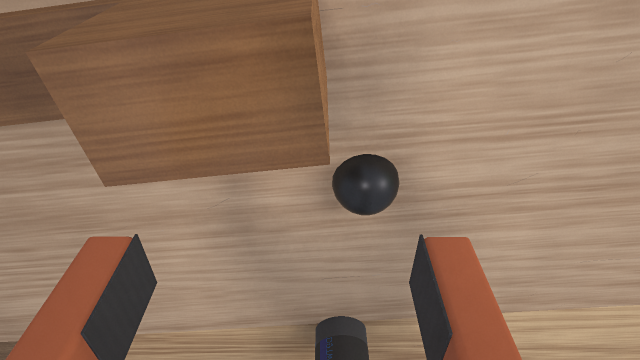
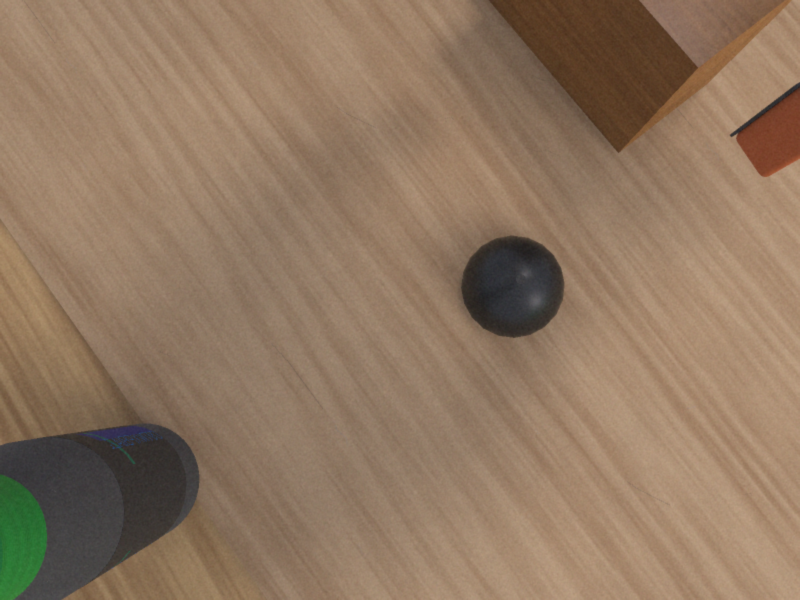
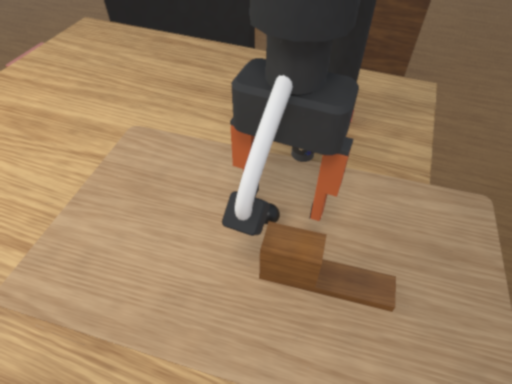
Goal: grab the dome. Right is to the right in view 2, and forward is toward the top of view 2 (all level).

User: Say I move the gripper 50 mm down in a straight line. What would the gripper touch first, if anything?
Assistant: The stepped wooden block
